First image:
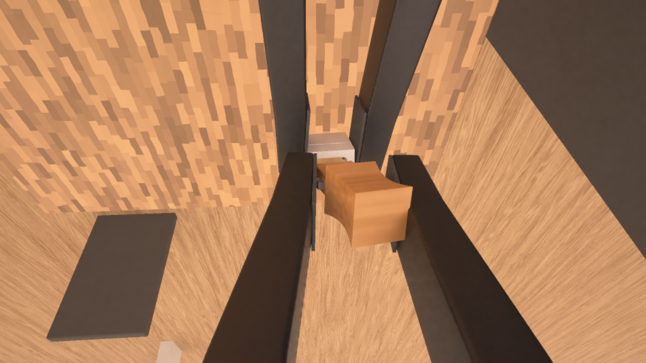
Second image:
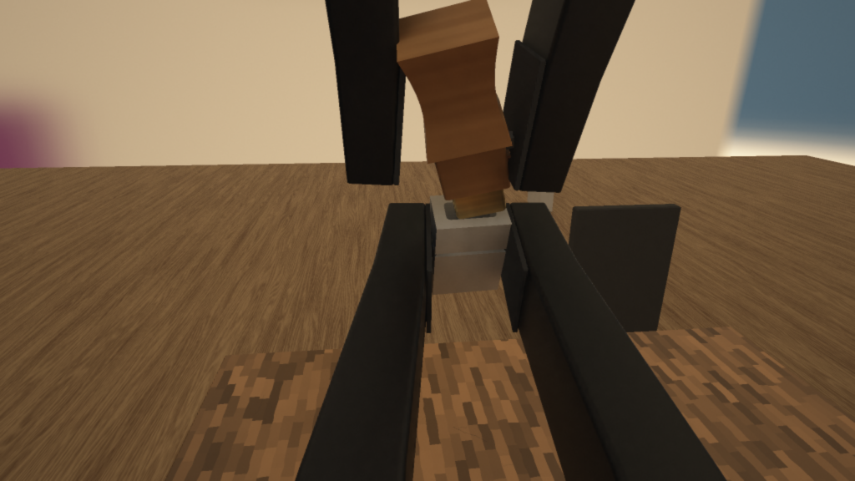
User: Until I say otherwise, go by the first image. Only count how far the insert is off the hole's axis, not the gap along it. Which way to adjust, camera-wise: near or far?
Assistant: Far.

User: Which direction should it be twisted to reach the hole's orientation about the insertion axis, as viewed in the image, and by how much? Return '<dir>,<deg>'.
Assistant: counterclockwise,4

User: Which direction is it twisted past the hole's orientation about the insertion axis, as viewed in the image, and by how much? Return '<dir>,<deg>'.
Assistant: clockwise,4

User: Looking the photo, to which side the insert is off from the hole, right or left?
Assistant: Left

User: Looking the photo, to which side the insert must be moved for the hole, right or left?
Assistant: Right

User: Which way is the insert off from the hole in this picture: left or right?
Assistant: left

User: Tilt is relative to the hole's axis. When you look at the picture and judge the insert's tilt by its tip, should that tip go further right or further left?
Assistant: The tip should go further right.

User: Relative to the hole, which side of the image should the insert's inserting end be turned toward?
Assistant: Right

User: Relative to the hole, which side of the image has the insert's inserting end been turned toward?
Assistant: Left
